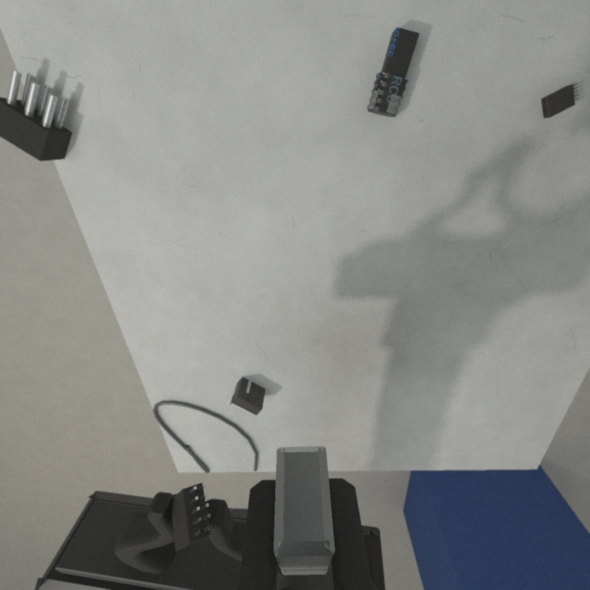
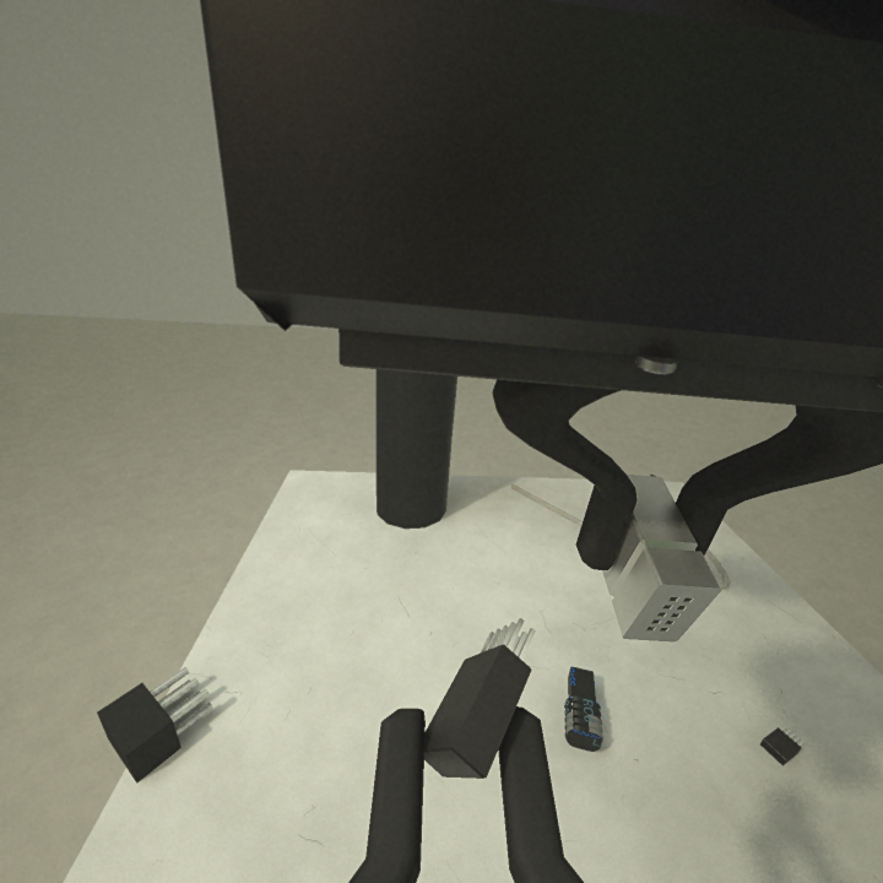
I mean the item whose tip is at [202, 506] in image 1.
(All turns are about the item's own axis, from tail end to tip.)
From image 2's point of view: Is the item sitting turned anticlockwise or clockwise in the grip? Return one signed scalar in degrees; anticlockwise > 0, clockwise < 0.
-31
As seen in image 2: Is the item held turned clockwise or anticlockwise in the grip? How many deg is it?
31 degrees clockwise
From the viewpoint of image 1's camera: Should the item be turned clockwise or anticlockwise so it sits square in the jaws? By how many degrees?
31 degrees clockwise
